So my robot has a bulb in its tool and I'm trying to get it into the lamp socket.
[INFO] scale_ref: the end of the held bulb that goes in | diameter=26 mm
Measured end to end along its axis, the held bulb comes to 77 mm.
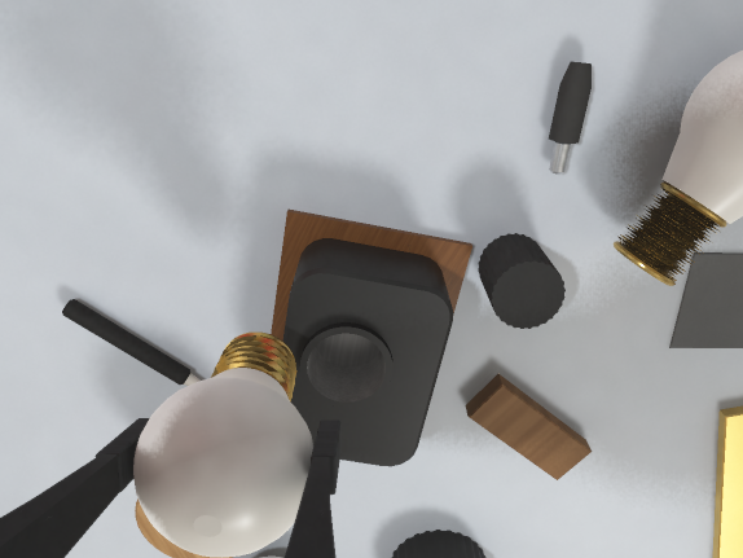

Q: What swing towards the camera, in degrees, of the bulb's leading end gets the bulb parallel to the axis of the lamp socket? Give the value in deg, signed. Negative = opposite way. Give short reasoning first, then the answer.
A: If it were straight, the bulb would be seen about 30° from end-on
It's seen about 30° from end-on
Its back end leans 30 - 30 = 0°
Answer: 0
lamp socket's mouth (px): (346, 368)
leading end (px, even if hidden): (259, 364)
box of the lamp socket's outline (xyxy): [307, 333, 385, 402]
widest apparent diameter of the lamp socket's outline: 79 px
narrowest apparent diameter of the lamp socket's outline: 68 px
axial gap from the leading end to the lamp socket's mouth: 7.7 mm
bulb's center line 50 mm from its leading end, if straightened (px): (230, 455)
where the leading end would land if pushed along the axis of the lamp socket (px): (262, 353)
